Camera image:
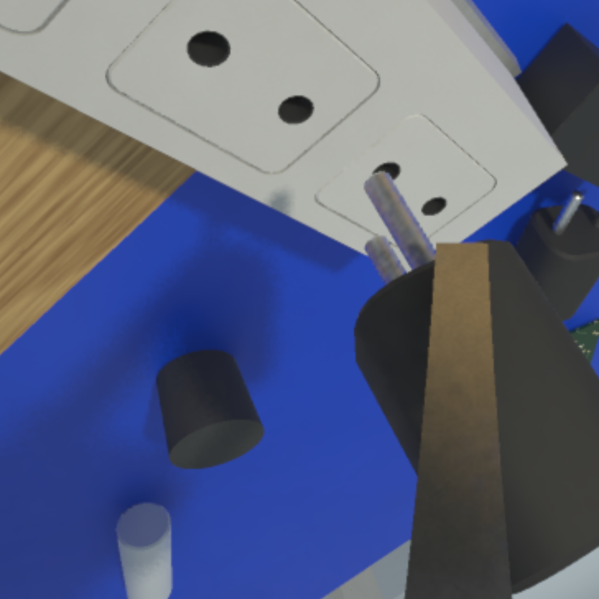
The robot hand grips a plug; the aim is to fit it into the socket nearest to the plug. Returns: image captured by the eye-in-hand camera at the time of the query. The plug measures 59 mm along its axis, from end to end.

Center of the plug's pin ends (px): (374, 212)
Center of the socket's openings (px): (255, 81)
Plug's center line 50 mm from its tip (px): (538, 489)
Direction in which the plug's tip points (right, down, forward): [-0.49, -0.82, 0.28]
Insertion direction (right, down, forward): [-0.37, -0.81, 0.46]
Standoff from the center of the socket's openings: 25.7 mm
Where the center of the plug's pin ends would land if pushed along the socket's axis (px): (329, 106)
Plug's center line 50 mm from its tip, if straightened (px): (496, 503)
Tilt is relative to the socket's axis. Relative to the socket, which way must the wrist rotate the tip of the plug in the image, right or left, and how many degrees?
Right, 8 degrees
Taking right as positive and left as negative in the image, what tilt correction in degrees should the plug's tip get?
8°
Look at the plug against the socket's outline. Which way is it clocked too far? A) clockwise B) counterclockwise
A
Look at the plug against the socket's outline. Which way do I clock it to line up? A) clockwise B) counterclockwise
B
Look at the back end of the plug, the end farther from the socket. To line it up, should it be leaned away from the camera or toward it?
Toward it
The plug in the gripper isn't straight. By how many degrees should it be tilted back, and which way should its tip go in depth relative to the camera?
10°, tip away from the camera
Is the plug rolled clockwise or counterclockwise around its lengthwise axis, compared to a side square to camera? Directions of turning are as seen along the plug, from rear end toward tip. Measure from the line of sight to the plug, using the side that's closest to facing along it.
Clockwise
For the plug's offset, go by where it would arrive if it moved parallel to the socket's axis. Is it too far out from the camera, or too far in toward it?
Too far out from the camera, 10.2 mm.
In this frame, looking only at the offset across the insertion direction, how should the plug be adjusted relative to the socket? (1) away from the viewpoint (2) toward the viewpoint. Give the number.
2
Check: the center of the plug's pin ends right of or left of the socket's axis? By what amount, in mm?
Right, 10.3 mm
